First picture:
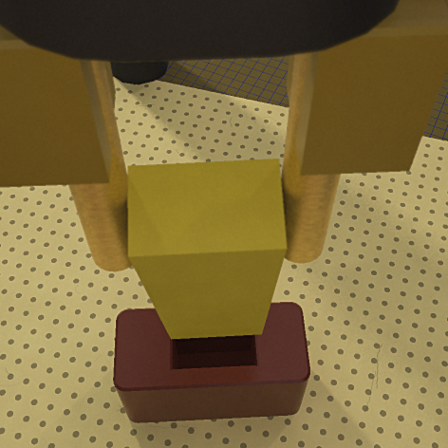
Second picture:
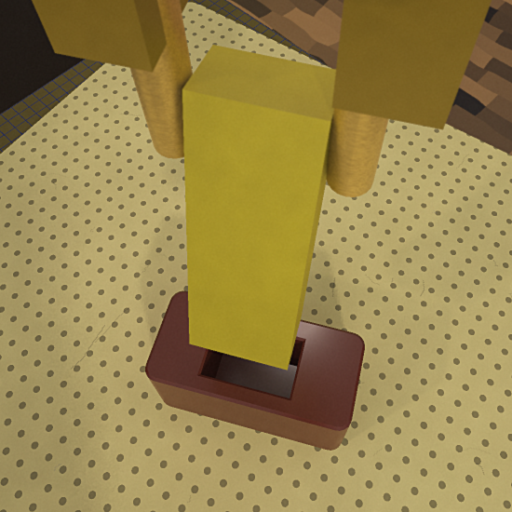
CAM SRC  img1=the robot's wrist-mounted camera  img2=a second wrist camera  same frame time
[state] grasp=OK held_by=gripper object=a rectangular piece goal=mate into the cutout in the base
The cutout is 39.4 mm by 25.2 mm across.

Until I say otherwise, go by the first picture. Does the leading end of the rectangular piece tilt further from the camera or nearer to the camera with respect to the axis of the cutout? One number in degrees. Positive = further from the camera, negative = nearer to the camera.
15
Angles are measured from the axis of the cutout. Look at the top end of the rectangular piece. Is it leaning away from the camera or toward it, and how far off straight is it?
Toward the camera, 15 degrees
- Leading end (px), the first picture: (215, 308)
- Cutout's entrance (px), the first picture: (213, 341)
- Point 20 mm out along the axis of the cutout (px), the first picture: (212, 322)
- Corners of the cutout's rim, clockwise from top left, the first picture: (171, 319), (253, 315), (257, 364), (172, 368)
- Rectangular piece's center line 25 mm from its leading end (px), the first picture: (213, 294)
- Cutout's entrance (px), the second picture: (252, 356)
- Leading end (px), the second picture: (246, 330)
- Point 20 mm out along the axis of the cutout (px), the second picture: (250, 341)
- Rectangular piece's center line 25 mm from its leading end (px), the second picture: (250, 290)
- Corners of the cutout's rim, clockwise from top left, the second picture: (218, 318), (303, 340), (289, 397), (200, 373)
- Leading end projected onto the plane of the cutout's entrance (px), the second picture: (250, 356)
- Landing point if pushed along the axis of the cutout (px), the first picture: (216, 341)
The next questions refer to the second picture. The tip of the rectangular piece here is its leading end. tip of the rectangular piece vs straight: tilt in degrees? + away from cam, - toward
-14°
